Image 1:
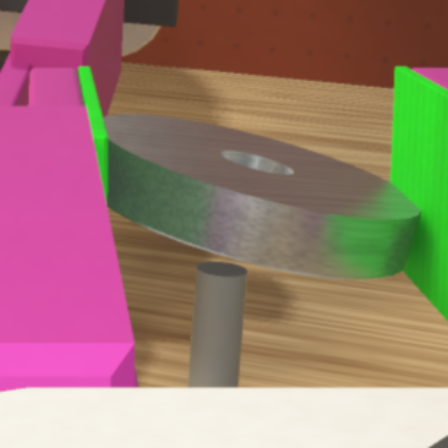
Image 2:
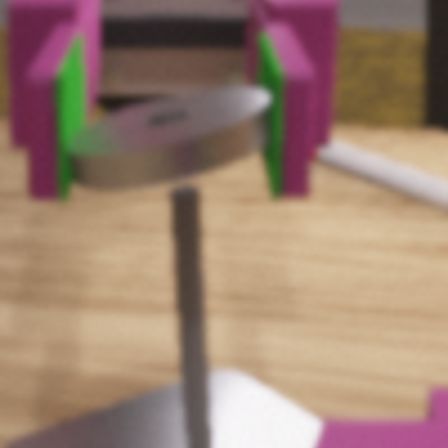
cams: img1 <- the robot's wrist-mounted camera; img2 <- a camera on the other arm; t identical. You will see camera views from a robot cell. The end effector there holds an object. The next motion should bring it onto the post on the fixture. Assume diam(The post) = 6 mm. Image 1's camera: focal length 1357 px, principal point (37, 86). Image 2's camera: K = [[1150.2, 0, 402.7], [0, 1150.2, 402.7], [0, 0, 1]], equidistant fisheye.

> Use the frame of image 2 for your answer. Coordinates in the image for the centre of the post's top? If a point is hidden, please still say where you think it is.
(184, 189)

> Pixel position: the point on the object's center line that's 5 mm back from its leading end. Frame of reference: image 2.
(167, 129)

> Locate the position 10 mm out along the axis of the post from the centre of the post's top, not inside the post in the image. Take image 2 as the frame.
(182, 137)

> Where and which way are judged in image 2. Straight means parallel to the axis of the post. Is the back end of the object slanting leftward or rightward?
It slants leftward.

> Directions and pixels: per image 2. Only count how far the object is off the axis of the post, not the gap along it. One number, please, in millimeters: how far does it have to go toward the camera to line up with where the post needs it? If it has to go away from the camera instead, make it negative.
+1.1 mm

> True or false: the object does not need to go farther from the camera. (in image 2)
True

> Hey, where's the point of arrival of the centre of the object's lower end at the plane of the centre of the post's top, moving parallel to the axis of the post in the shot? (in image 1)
(237, 272)

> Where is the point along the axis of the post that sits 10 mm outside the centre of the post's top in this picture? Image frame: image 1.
(228, 186)

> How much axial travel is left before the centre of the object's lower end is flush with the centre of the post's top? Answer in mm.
6.5 mm

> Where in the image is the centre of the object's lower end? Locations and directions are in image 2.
(173, 154)

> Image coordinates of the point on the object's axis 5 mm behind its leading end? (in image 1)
(252, 178)

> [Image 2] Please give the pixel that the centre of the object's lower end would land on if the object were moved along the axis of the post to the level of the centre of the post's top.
(175, 188)

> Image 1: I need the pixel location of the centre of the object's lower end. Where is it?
(241, 218)

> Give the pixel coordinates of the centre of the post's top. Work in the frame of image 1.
(221, 269)

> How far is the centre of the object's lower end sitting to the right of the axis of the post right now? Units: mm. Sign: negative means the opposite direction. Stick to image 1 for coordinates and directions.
1.9

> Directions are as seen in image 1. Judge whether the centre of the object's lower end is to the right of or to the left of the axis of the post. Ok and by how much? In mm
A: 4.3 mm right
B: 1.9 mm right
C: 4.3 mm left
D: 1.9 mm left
B
